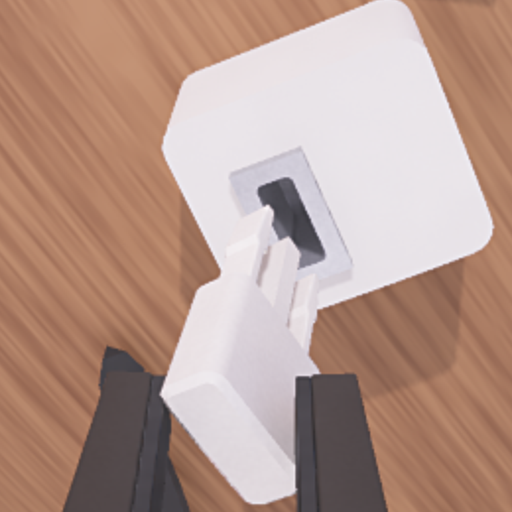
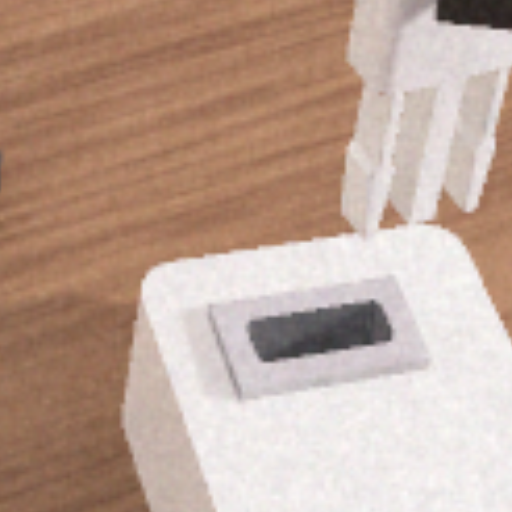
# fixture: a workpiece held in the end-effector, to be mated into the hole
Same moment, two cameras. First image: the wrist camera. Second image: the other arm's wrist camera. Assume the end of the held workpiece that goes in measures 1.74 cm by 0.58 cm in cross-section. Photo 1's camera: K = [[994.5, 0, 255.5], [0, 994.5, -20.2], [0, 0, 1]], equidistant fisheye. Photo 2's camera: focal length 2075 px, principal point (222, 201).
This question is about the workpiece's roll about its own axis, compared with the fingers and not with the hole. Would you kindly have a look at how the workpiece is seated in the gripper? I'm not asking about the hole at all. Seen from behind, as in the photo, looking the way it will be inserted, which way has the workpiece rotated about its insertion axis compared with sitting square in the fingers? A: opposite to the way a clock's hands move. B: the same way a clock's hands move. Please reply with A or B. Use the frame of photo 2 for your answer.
A

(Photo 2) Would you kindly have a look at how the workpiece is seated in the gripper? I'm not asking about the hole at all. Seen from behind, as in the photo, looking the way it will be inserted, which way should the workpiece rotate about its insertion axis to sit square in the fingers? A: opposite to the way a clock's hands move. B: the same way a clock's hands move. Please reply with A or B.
B

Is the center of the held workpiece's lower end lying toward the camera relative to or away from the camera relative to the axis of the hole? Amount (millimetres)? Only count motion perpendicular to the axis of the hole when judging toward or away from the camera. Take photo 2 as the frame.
3 mm away

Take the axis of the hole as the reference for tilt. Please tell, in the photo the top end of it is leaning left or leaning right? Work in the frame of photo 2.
left

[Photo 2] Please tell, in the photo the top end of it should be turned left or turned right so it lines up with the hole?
right

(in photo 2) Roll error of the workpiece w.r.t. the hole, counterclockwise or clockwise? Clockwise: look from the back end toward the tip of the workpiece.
Counterclockwise

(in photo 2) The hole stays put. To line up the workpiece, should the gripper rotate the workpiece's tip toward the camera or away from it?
Rotate the tip 5° away from the camera.

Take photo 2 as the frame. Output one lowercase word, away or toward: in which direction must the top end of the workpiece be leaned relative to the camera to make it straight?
toward

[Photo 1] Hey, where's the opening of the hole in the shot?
(292, 224)

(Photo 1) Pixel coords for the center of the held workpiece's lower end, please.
(279, 251)

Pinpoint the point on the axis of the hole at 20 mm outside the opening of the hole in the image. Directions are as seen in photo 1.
(291, 280)

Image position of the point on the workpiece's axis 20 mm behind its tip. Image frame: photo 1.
(262, 323)

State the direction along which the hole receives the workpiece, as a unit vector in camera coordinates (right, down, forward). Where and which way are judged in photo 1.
[0.04, -0.23, 0.97]

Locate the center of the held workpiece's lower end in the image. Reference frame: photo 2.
(408, 209)

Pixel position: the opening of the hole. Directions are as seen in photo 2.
(320, 330)

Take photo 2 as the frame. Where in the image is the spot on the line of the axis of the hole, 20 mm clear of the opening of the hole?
(347, 226)

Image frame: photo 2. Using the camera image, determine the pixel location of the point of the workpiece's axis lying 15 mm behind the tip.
(429, 113)

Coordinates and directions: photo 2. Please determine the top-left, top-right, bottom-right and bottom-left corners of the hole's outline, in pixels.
(242, 321), (379, 298), (397, 340), (259, 364)

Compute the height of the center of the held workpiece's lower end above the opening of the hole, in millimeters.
23

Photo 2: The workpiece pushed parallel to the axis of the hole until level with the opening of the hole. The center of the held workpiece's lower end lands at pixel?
(374, 327)

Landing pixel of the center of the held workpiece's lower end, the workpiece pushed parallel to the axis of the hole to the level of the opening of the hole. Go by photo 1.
(281, 190)
